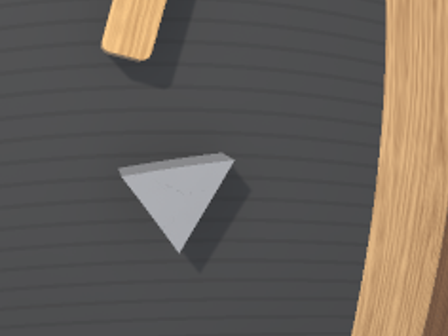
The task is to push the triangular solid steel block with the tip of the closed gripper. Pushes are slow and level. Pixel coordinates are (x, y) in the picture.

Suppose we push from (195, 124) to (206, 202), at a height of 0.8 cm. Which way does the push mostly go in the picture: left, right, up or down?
down

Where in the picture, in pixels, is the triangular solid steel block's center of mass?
(174, 191)

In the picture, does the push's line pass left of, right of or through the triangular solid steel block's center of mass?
Right of it

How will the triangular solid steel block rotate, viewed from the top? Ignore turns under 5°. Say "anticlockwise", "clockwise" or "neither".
clockwise
